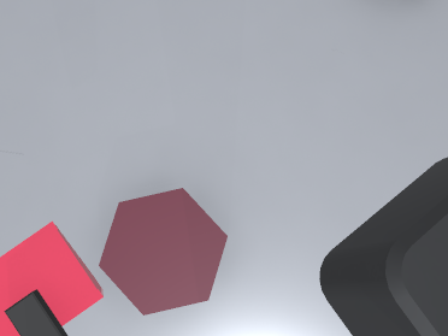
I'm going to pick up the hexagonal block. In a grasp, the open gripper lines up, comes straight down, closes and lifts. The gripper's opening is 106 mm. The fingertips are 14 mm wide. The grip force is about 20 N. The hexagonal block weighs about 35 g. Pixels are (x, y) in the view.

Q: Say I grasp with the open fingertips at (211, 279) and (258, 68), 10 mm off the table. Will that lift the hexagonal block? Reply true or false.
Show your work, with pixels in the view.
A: Way in: a finger hits the hexagonal block at (214, 281).
Answer: false
